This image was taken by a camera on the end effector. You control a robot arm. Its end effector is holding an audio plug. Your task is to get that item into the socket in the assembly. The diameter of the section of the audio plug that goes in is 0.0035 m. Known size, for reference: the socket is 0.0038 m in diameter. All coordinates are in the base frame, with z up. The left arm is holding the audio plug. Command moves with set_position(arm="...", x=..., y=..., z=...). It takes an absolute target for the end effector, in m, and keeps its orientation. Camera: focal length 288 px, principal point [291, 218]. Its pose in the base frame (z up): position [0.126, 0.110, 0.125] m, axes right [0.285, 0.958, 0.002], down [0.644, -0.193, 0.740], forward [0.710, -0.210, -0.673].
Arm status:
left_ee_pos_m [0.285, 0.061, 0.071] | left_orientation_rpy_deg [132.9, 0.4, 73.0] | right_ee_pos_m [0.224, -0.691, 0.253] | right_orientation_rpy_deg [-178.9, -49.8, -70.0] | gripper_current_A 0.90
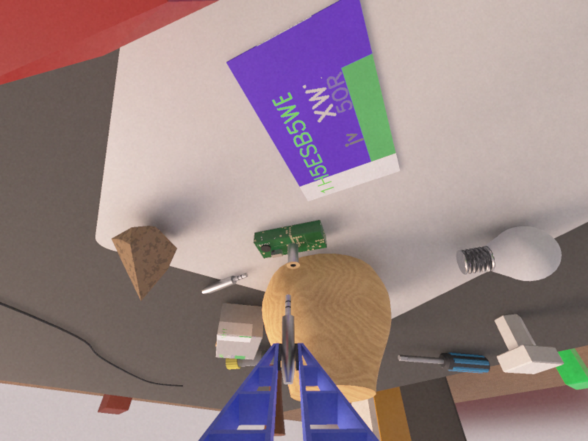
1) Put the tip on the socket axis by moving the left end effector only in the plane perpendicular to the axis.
set_position(arm="left", x=0.277, y=0.067, z=0.071)
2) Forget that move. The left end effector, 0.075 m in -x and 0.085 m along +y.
set_position(arm="left", x=0.210, y=0.146, z=0.071)
